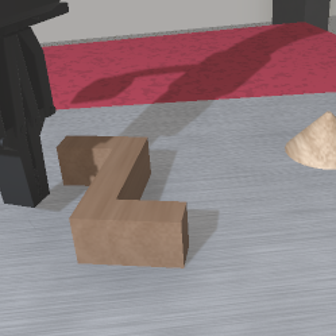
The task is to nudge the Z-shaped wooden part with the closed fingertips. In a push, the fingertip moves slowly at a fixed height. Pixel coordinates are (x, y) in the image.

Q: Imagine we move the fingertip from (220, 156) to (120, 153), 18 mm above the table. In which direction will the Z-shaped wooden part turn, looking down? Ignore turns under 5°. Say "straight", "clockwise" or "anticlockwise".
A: anticlockwise

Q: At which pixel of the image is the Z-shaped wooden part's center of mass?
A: (117, 192)

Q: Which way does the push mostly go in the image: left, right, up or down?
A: left
